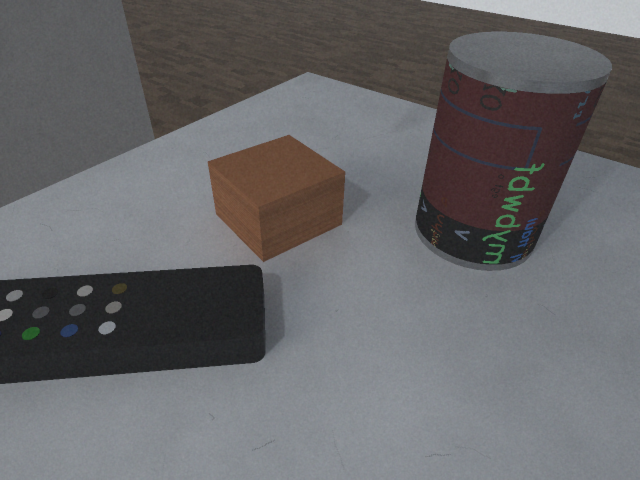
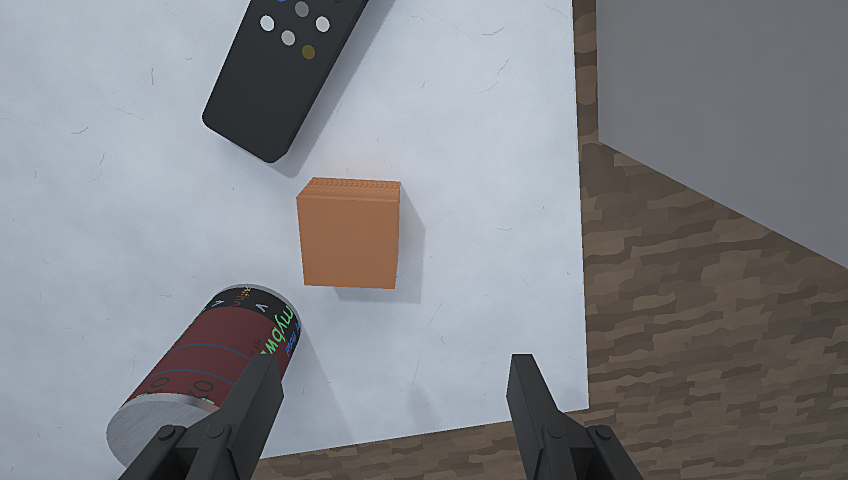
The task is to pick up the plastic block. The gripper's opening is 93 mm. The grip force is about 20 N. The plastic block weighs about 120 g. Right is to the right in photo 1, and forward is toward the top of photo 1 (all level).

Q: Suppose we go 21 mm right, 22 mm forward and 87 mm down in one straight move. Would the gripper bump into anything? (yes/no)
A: no
